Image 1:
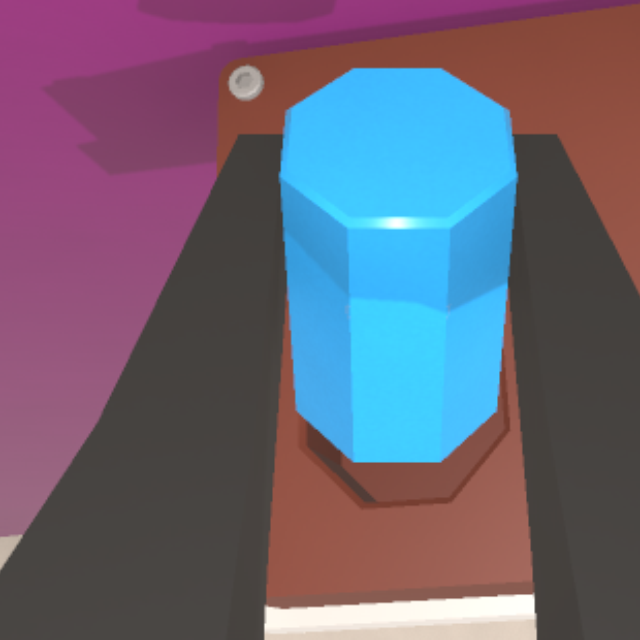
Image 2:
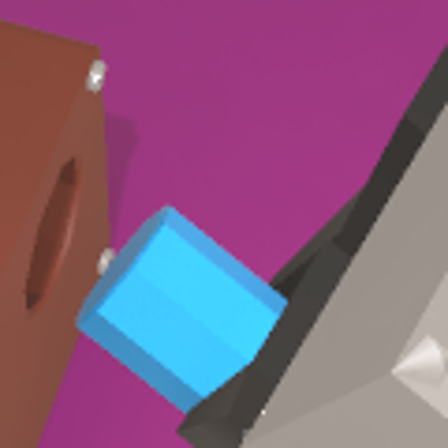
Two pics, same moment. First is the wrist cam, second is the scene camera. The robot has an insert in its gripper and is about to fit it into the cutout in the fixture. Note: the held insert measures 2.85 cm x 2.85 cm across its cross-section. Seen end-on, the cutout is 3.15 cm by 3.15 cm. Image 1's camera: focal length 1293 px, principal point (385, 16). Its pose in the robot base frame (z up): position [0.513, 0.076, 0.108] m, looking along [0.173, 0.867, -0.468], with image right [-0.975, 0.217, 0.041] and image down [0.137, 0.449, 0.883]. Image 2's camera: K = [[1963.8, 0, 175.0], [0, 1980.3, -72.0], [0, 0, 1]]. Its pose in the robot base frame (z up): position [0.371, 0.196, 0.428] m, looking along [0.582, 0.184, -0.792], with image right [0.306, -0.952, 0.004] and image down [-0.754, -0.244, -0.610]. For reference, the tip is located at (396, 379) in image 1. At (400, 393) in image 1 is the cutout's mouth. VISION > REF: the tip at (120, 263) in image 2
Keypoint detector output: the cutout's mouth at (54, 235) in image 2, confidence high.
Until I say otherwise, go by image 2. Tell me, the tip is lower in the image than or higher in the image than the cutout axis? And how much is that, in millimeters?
Lower, 2 mm

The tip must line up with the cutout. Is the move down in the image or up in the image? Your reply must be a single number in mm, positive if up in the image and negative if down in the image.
2

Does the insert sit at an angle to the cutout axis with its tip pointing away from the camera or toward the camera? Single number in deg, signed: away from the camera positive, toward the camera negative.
-17

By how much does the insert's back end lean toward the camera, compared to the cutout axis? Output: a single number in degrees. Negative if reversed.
-17

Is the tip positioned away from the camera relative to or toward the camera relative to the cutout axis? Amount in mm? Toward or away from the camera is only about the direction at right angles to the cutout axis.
Toward, 2 mm

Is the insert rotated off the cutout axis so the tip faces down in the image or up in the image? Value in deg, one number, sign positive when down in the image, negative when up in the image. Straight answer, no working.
-22

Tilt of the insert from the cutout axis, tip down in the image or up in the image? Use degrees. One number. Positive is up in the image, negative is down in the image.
22
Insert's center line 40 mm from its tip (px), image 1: (397, 185)
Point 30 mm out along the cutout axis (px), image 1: (355, 350)
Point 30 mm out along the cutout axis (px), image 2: (192, 275)
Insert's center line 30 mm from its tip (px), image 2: (234, 354)
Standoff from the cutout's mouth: 15 mm
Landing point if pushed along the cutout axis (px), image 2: (50, 242)
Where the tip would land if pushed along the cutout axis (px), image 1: (416, 399)

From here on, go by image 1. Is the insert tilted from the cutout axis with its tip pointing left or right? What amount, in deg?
Left, 11 deg
